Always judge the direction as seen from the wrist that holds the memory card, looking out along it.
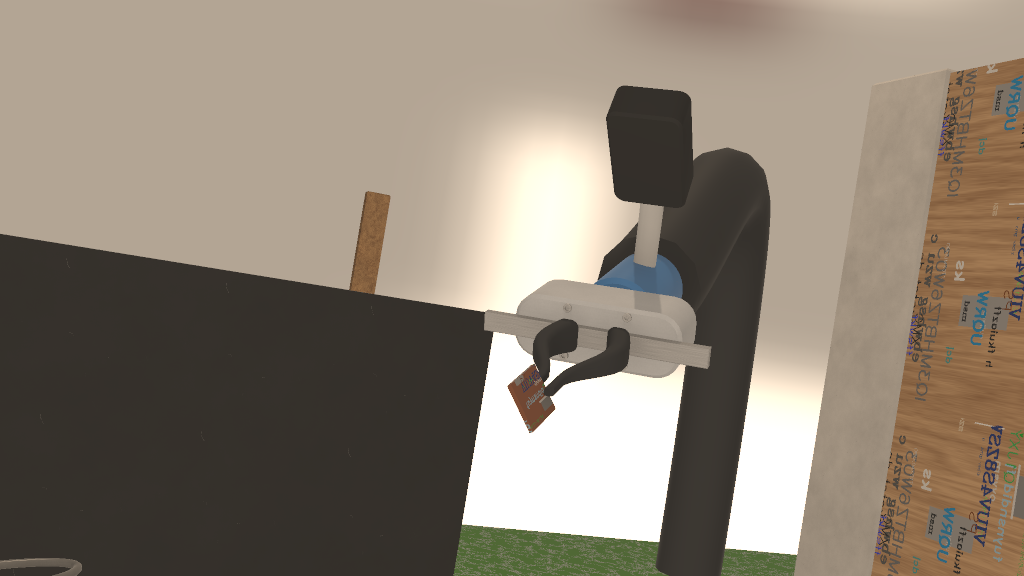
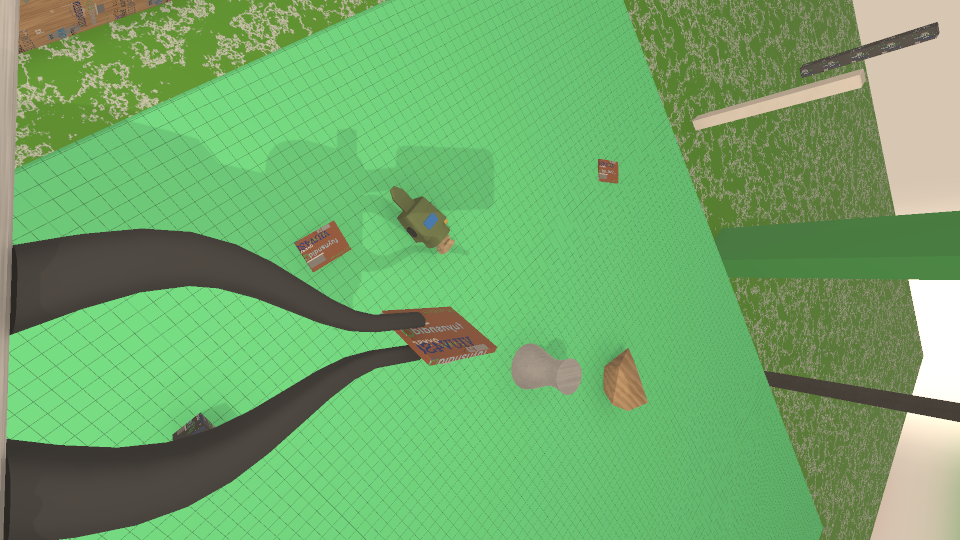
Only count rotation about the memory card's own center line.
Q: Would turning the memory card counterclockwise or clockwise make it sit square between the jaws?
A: Counterclockwise

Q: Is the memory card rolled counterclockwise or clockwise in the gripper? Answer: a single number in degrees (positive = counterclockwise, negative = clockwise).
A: -31
